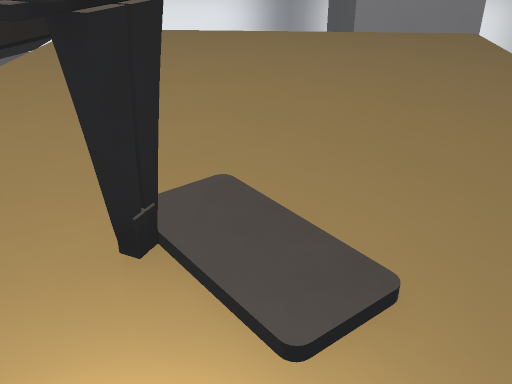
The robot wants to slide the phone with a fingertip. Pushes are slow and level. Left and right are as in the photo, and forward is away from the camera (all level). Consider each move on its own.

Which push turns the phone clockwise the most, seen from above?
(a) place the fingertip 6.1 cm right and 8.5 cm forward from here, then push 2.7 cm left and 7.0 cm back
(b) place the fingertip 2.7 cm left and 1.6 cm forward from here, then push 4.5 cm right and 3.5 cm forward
(b)

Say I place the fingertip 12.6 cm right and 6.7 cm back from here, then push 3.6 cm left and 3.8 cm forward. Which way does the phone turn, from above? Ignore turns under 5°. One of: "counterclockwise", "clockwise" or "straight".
straight

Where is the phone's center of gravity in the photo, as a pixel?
(250, 244)

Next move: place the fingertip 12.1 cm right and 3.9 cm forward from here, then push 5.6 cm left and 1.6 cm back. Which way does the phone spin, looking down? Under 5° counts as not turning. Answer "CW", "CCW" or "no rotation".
CCW

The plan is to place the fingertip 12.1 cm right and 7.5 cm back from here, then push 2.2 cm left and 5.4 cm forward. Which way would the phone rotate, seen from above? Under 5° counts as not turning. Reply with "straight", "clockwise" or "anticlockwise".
anticlockwise

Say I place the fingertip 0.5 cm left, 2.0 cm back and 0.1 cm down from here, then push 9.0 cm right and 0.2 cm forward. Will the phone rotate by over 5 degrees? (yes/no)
yes

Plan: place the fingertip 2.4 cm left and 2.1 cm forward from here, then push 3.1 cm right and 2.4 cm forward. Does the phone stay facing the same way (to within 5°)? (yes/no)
no

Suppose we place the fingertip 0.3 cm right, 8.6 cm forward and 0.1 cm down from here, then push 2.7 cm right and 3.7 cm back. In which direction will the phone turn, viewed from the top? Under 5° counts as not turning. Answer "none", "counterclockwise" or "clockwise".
none
